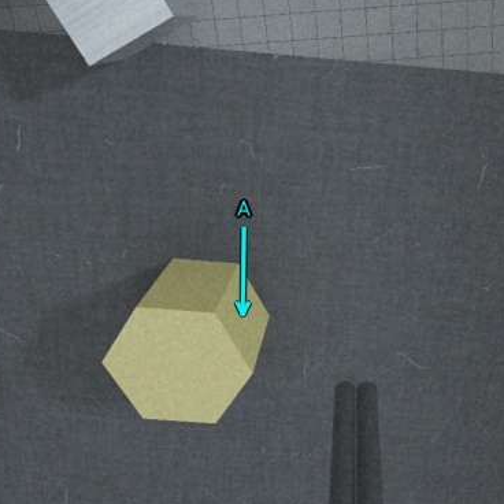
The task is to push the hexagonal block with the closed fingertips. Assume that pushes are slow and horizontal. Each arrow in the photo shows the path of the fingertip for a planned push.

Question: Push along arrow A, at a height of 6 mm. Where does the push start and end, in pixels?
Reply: From [243, 228] to [242, 314]

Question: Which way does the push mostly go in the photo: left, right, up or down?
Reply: down

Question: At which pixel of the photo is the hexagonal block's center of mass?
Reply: [193, 336]

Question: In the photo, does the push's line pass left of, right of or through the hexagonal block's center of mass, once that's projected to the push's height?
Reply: Right of it

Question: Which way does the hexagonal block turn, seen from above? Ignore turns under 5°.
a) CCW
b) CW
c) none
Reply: b
